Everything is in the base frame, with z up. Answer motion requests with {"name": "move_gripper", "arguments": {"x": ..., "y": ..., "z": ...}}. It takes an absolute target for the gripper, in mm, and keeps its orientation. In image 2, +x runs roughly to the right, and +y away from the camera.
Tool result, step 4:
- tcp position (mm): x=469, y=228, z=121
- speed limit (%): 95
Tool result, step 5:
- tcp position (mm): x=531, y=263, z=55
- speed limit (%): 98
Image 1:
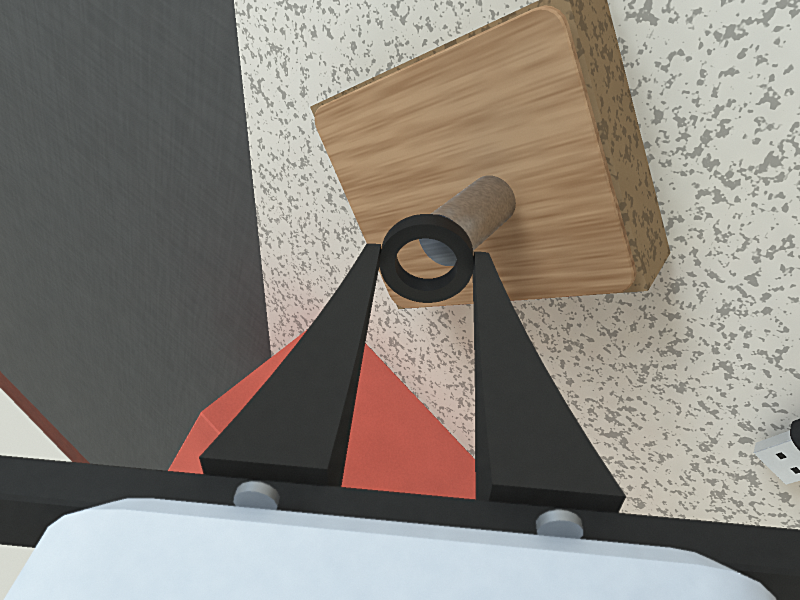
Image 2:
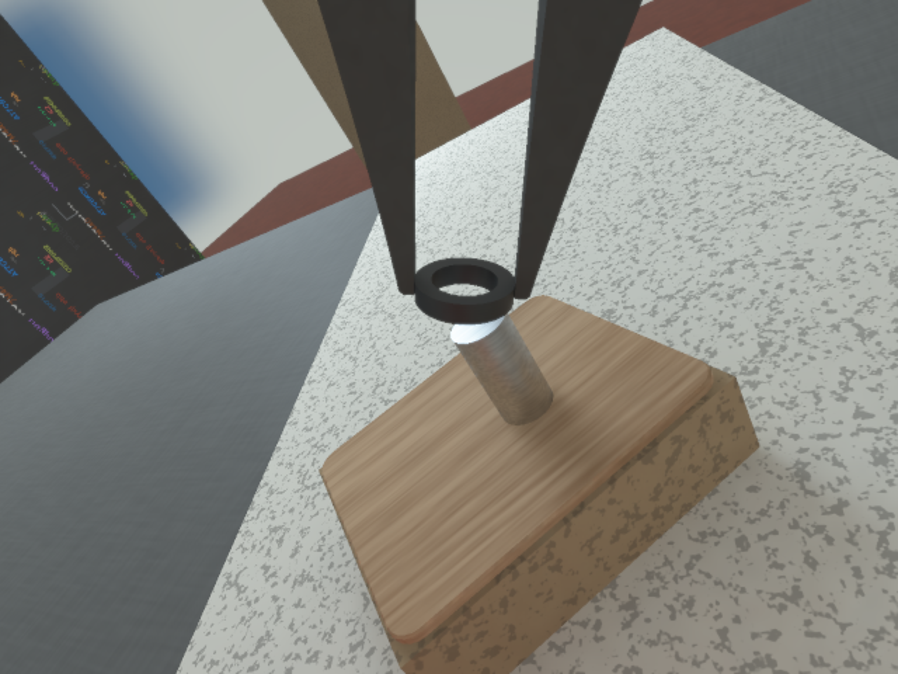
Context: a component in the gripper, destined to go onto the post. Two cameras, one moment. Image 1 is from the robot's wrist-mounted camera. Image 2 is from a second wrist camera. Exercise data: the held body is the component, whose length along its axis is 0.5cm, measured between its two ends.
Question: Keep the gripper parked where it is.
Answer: {"name": "move_gripper", "arguments": {"x": 531, "y": 263, "z": 55}}
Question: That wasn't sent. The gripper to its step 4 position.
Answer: {"name": "move_gripper", "arguments": {"x": 469, "y": 228, "z": 121}}
